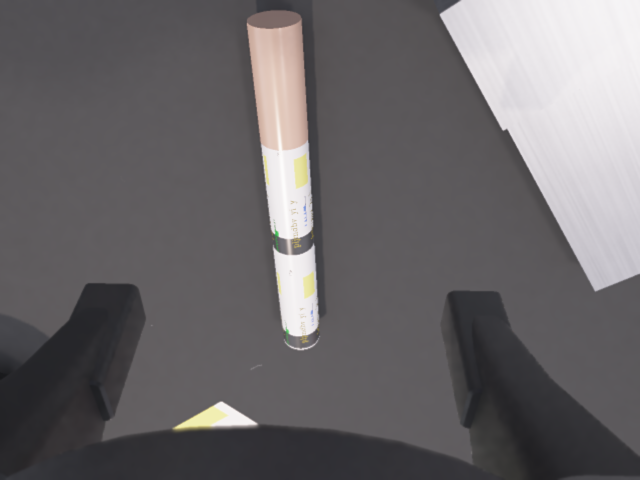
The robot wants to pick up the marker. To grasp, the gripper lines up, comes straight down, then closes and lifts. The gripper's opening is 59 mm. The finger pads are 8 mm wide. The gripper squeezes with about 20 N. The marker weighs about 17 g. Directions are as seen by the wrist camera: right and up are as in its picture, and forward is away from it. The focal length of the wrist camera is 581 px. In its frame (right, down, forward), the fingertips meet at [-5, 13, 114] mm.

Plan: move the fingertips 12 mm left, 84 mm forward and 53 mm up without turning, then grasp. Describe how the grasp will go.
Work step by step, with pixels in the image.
Open fingertips: [183, 121] and [356, 125]
Their height above the table: 4 mm
Way in: clear.
The fingers overlap it by 12 mm from their tips.
Width at the pads: 16 mm
Once gripped, the pads press on it head-on.
Weight: about 17 g
Center of mass: [290, 208], 31 mm horizontally from the middle of where it's gripped
The pads can hold that.
Answer: It's held firmly, and lifts cleanly.
